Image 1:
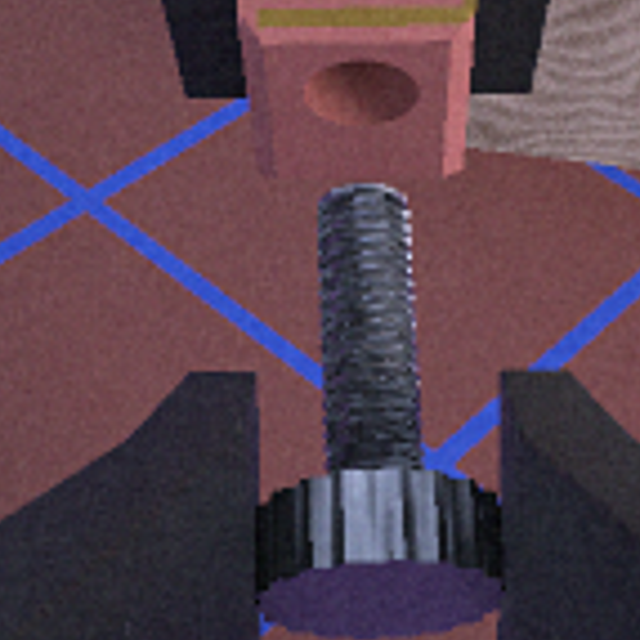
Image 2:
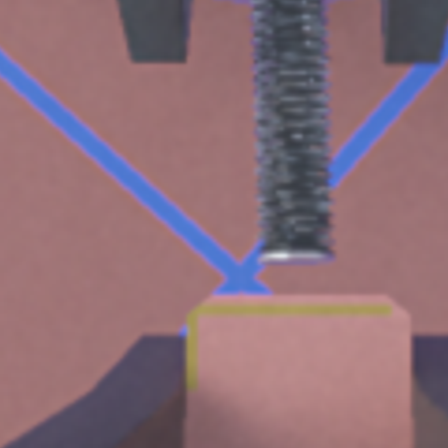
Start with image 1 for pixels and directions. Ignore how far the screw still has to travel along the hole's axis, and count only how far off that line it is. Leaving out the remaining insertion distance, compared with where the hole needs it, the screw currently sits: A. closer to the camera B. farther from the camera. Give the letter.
B

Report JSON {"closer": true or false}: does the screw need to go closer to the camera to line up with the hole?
{"closer": true}

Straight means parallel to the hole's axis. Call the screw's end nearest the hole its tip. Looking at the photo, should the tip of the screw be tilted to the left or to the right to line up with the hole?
To the right.

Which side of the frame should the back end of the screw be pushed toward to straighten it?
Left

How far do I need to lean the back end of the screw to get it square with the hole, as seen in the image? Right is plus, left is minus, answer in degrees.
-2°
